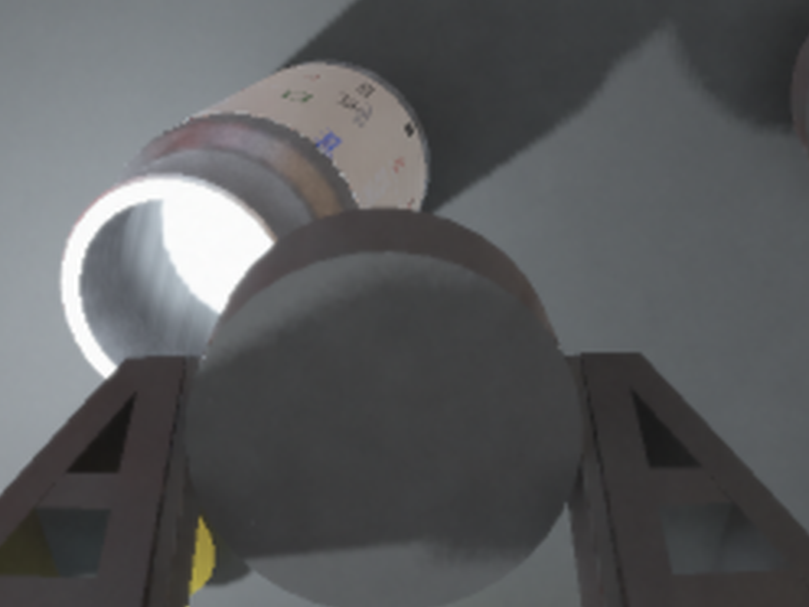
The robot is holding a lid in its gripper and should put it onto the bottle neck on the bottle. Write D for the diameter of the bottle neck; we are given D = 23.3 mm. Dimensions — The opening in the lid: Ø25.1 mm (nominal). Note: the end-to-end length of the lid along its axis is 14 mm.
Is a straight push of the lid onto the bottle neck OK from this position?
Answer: No. Swing the lid's tail end 12° left, pivoting on its leading end. Move the lid 20.0 mm left and 4.2 mm up in the image. Then slide it straight on.
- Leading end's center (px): (383, 376)
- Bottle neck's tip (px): (173, 300)
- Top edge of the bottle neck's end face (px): (166, 180)
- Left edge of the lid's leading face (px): (210, 374)
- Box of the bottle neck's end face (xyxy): [62, 180, 291, 413]
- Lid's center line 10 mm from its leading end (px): (383, 424)
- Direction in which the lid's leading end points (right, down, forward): [0.02, -0.36, 0.93]
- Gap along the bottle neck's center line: 3.2 mm
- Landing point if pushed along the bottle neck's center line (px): (390, 362)
